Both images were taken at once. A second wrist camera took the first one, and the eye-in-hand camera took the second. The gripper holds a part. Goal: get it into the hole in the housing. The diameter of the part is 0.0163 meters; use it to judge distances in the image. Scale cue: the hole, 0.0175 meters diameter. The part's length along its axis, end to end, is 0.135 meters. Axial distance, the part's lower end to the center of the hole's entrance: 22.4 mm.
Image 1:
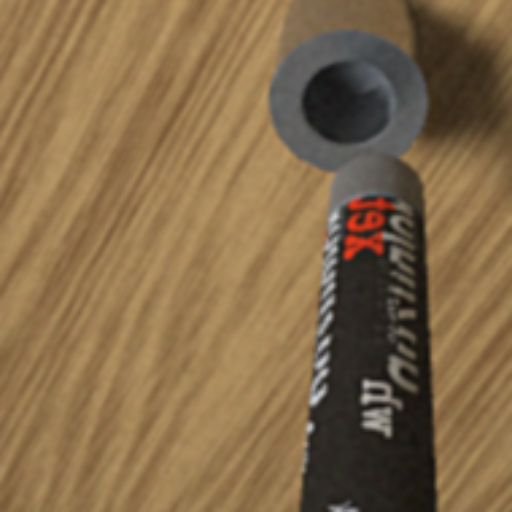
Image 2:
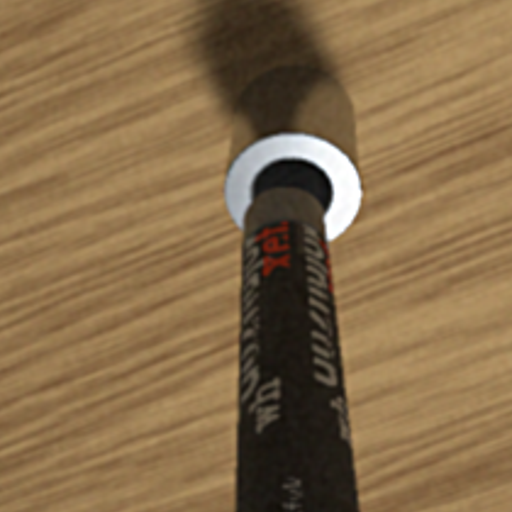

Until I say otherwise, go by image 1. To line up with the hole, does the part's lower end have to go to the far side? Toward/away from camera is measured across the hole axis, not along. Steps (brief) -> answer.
Image 1: leading end at (377, 191), hole at (348, 104)
Image 2: leading end at (284, 221), hole at (292, 193)
Let g be the gap along the axis, d the offset away from image 1's camera, and s the offset to the right in image 1
s ≈ 5.5 mm
In image 1 it looks 14.6 mm out along the axis: 0.43 g + 0.9 d - 0.03 s = 14.6
In image 2 it looks 5.4 mm out along the axis: 0.53 g - 0.7 d - 0.47 s = 5.4
Solving: g = 22.5 mm, d = 5.6 mm
=> no
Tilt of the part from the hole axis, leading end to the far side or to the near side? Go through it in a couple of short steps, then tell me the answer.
If it were straight, the part would be seen about 30° from end-on
It's seen about 33° from end-on
Its rear end leans 33 - 30 = 3° to the far side, so its leading end points to the near side
=> near side
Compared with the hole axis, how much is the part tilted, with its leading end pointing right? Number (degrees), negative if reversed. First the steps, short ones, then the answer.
Leading end at (377, 191)
50 mm back along its center line: (371, 401)
If it were straight, that would be at (378, 382)
The difference has a component of 6.8 px left
At about 7.63 px/mm, that's 6.8 / 7.63 = 0.9 mm
Its rear end leans asin(0.9 / 50) = 1° that way, so its leading end points right
=> 1
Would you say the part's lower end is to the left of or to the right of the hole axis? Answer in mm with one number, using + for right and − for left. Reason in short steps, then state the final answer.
Leading end at (377, 191), hole at (348, 104)
Gap along the axis ≈ 22.4 mm
Pushed straight in, it lands at (376, 132)
Its miss has a component of 29.2 px right
Scale that way ≈ 5.27 px/mm
Offset = 29.2 / 5.27 = 5.5 mm
=> 5.5
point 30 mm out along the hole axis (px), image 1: (344, 183)
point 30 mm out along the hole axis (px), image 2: (289, 278)
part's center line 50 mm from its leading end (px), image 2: (292, 398)
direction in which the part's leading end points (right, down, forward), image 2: [-0.05, -0.35, 0.94]
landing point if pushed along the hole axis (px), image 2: (286, 162)
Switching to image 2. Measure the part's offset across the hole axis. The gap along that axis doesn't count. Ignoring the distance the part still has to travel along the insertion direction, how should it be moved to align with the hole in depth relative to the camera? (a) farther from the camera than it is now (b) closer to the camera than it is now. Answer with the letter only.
a
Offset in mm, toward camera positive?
7.8 mm
